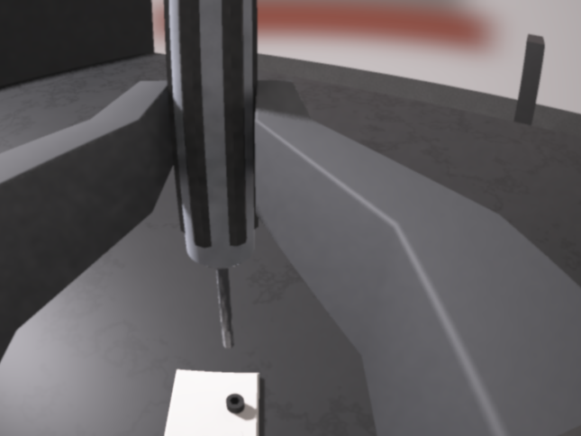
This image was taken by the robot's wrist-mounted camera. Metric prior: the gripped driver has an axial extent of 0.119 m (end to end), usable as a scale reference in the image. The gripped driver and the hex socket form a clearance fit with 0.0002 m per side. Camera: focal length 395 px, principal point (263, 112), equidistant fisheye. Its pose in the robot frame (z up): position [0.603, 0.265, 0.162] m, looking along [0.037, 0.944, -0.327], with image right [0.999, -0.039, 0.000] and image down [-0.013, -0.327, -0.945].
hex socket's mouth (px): (234, 400)
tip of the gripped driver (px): (228, 345)
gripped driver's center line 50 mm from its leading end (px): (219, 233)
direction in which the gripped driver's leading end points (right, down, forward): [0.00, 0.96, 0.29]
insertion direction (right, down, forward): [0.00, 0.95, 0.33]
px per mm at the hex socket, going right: 2.5
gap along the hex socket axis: 36 mm
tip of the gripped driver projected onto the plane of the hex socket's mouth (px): (234, 394)
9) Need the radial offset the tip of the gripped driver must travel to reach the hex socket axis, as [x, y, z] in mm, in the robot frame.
[0.4, -3.0, 0.0]
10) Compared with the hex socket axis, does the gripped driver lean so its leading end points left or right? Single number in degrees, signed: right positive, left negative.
0
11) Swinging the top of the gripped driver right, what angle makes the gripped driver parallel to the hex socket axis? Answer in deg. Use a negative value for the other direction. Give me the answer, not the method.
0
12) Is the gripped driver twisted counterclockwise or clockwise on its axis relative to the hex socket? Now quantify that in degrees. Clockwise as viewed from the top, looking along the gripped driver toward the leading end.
Hard to tell from this view: probably between 17° clockwise and 15° counterclockwise. A closer look or another angle would help.
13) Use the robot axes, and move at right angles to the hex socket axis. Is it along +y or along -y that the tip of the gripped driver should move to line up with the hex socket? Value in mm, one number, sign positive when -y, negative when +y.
3
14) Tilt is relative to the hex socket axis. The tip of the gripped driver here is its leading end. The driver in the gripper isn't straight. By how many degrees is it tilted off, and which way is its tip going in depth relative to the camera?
2°, tip toward the camera
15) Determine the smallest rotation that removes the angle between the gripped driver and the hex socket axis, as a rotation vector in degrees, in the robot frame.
[2, 0, 0]
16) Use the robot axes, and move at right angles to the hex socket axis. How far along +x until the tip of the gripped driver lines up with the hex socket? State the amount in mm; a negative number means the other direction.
0
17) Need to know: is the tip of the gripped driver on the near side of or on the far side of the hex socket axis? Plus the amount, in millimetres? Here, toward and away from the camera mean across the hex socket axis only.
far side, 3 mm
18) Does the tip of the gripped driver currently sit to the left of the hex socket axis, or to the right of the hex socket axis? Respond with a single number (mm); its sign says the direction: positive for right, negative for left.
0
